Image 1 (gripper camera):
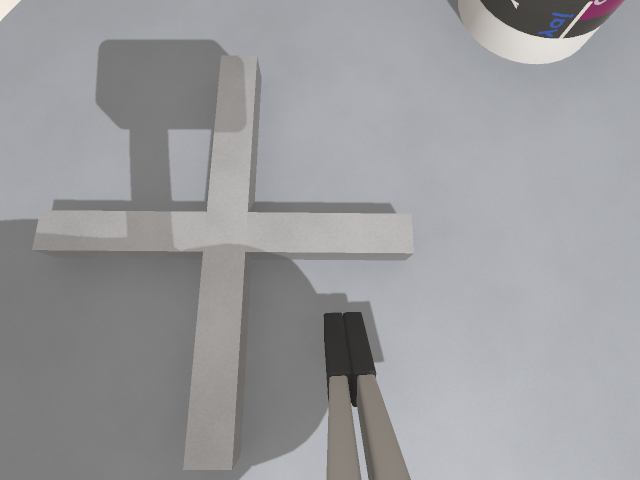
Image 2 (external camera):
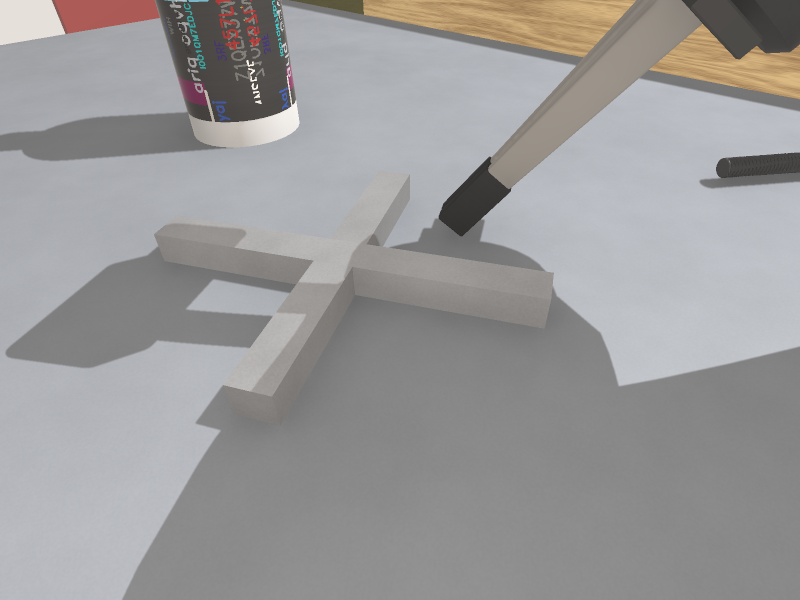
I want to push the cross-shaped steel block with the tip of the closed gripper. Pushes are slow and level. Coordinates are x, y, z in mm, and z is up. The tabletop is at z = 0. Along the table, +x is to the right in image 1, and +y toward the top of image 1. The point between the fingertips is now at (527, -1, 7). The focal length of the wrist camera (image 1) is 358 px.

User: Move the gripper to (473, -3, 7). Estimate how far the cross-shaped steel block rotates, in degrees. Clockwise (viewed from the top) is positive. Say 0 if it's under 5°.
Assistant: 17

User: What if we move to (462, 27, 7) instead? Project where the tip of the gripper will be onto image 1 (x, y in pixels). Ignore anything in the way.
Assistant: (168, 250)

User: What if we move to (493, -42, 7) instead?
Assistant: (241, 454)

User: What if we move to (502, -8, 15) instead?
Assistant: (269, 349)

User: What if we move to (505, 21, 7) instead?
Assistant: (283, 266)

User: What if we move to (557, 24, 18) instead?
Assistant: (429, 253)

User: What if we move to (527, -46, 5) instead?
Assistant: (344, 469)
